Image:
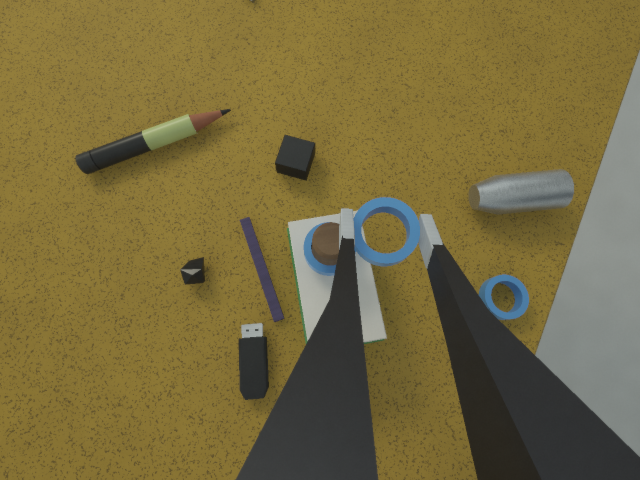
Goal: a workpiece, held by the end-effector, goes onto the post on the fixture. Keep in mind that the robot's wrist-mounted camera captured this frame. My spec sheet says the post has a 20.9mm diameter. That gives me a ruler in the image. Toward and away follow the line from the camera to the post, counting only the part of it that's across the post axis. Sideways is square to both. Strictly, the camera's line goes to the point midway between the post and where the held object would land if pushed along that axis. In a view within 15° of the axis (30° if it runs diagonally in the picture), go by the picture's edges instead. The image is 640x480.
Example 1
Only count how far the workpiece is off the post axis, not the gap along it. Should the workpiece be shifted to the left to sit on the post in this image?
Yes
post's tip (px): (331, 239)
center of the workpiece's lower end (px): (383, 234)
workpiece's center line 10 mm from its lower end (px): (385, 229)
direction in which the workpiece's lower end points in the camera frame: [0.07, 0.21, 0.98]
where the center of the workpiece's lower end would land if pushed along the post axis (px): (375, 246)
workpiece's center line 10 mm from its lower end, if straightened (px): (387, 228)
